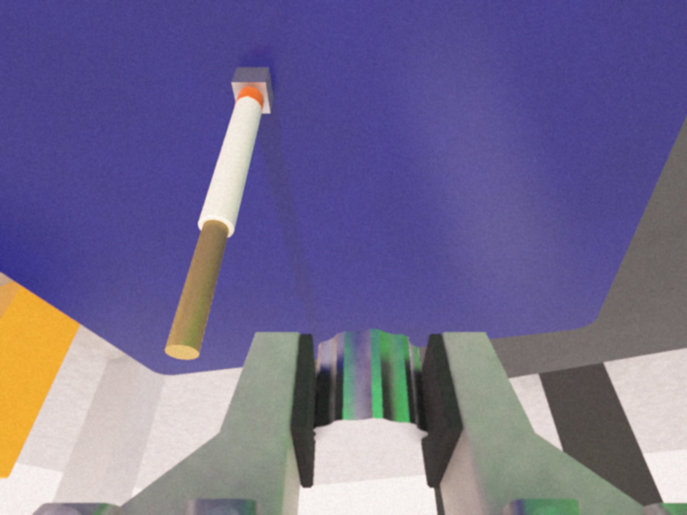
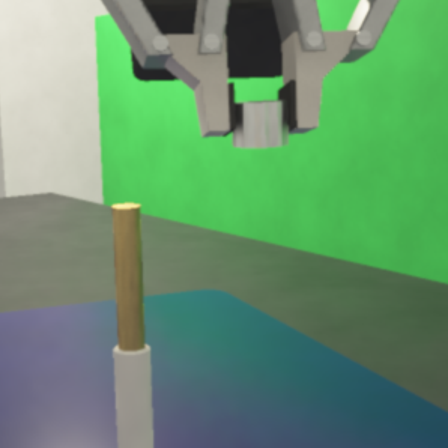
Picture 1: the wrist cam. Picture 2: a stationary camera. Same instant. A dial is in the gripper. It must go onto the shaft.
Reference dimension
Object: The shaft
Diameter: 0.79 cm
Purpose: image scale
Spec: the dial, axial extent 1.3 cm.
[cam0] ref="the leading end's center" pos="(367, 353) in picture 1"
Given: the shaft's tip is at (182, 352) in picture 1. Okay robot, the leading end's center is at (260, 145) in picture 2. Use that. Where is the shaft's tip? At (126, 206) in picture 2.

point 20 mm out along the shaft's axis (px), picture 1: (158, 440)
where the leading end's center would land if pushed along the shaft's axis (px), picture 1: (364, 289)
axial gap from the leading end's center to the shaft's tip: 13 mm
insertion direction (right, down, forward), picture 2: [0.03, 0.97, 0.23]
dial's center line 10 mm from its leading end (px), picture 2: (259, 112)
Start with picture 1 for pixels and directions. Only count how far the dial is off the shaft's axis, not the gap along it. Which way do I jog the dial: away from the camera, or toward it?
away
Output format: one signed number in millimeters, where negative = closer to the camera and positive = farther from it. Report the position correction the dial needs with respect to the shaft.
36
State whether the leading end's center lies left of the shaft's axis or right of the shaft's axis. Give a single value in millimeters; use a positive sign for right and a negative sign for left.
+36
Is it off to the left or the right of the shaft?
right
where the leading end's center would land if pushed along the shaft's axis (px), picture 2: (260, 188)
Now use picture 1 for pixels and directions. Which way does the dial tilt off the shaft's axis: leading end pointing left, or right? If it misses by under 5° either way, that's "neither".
neither
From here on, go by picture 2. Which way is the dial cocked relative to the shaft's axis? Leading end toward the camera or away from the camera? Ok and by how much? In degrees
1° away
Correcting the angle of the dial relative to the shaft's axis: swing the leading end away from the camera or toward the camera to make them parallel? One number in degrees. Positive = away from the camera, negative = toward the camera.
-1
